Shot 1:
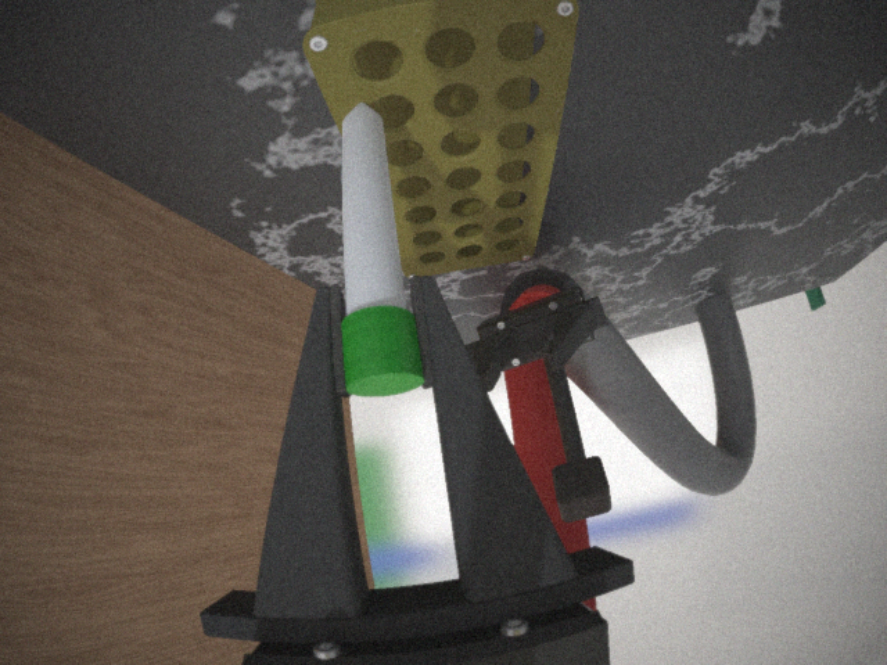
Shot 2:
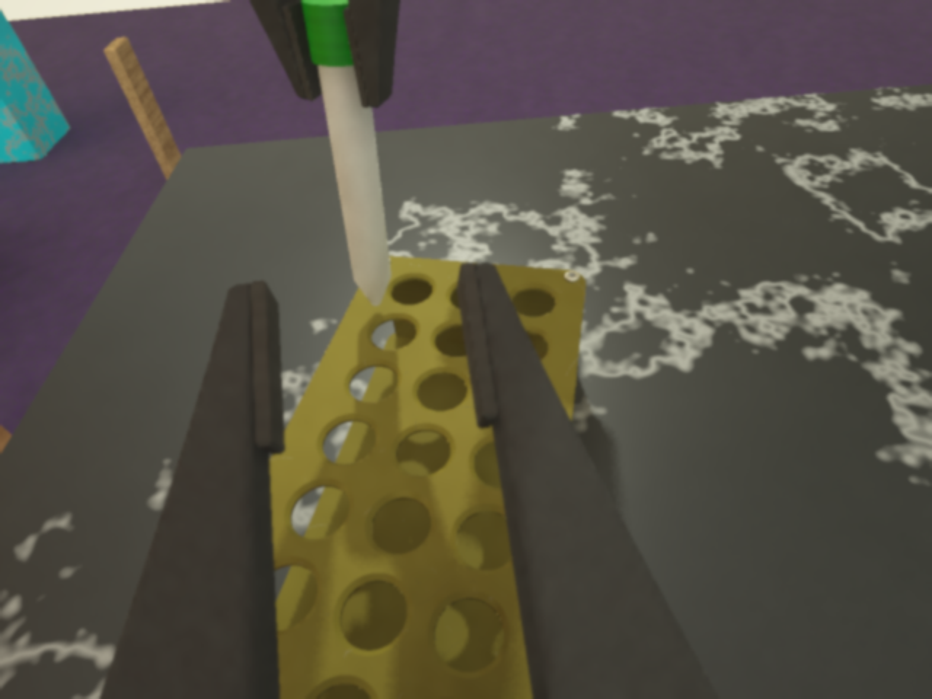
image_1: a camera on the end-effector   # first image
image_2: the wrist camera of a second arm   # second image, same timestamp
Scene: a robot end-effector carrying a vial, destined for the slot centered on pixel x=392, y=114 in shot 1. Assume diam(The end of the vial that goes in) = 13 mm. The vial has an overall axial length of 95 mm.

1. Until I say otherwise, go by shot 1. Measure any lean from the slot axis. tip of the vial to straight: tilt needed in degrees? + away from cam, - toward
-6°
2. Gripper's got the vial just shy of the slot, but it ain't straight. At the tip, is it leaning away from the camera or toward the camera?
Away
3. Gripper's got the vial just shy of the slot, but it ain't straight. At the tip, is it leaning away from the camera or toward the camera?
Away
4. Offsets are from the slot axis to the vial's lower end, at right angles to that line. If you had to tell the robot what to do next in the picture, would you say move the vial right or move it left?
I'd say move it right.
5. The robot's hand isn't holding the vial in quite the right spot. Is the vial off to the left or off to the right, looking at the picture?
It's off to the left.
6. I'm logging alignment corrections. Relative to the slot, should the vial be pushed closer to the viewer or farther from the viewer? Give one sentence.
It should be pushed farther from the viewer.
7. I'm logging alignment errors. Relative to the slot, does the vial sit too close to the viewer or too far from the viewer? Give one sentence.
It sits too close to the viewer.
